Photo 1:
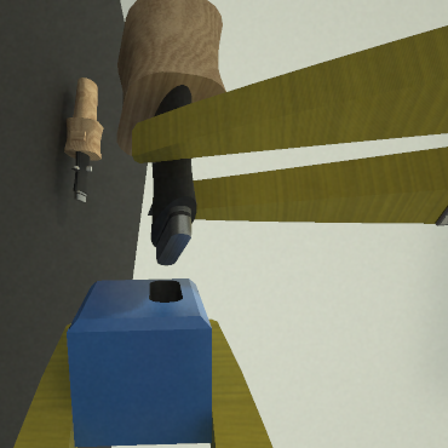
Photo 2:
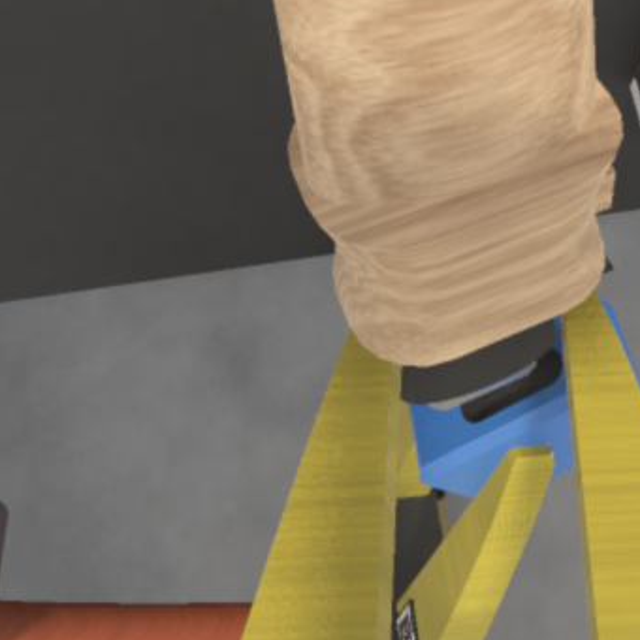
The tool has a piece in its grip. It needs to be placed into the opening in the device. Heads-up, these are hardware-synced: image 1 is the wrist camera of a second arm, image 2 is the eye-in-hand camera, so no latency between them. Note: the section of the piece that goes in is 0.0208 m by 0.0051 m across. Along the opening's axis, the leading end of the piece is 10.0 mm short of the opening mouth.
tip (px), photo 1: (173, 250)
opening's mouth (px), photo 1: (165, 290)
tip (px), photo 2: (482, 380)
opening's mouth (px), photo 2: (510, 384)
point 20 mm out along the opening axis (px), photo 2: (446, 353)
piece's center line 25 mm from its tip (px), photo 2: (474, 307)
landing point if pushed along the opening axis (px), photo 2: (512, 395)
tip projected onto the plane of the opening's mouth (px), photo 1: (173, 290)

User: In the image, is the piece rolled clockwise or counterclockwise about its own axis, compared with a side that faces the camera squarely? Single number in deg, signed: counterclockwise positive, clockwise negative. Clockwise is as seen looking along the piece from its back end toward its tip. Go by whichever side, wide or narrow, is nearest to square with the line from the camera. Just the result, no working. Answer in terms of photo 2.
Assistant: 19

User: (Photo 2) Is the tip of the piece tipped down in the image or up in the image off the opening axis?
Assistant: down

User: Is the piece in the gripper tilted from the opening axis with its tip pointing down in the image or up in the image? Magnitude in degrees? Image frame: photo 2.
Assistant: 22° down

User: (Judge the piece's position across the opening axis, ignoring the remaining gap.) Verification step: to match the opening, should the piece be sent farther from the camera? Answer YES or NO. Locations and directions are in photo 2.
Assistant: YES

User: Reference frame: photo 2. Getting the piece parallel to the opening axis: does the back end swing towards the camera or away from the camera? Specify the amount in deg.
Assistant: 24° away

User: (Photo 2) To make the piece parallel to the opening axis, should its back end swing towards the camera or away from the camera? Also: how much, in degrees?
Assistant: 24° away

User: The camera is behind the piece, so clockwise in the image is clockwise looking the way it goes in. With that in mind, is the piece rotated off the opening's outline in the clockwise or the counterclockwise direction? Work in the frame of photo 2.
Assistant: It's rotated off in the counterclockwise direction.

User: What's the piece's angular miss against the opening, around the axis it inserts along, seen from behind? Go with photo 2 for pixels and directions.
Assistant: 12 degrees counterclockwise

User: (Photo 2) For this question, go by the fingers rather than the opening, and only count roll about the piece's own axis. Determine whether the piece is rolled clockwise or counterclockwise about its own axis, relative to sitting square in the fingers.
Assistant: counterclockwise
